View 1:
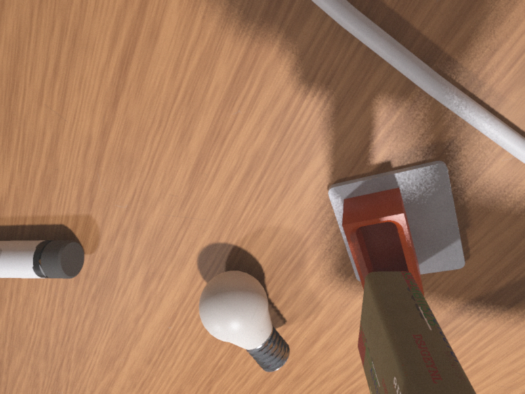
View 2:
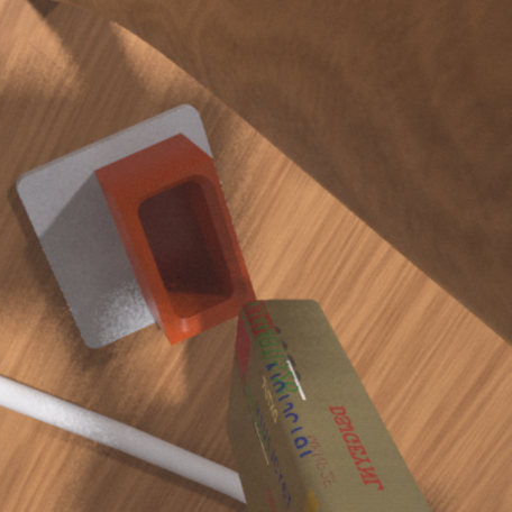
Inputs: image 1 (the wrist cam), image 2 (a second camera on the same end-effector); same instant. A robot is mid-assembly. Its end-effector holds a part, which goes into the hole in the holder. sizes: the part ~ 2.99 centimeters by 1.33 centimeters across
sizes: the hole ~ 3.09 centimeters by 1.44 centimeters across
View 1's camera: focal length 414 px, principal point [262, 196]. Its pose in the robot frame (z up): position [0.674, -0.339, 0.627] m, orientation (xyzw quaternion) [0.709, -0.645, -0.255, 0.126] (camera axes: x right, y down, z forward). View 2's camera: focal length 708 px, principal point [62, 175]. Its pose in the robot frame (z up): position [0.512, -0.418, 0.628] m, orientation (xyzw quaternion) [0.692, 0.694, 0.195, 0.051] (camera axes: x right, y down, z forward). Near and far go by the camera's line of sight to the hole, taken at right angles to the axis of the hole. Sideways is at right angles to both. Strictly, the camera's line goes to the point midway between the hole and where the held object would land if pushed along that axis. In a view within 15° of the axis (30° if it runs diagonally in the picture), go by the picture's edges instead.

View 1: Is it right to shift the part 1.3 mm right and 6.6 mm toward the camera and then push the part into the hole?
No. That move goes the wrong way. Swing the part's back end 12° left and 3° away from the camera, pivoting on its leading end. Twist it 19° counterclockwise, as seen from its back end. Shift the part 1.3 mm right and 6.6 mm away from the camera. Then push it straight in.

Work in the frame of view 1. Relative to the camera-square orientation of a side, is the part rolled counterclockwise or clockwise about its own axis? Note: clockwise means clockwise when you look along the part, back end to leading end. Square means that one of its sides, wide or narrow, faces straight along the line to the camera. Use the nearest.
Clockwise
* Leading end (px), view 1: [383, 312]
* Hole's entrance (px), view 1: [384, 261]
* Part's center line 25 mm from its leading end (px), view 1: [411, 384]
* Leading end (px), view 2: [270, 370]
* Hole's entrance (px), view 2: [191, 256]
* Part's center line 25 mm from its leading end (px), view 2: [318, 492]
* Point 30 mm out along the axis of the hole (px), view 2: [255, 335]
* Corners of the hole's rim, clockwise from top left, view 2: [136, 208], [202, 179], [241, 300], [180, 327]
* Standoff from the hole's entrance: 31.5 mm
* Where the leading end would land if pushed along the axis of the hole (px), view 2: [200, 281]
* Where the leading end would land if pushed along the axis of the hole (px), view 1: [379, 247]
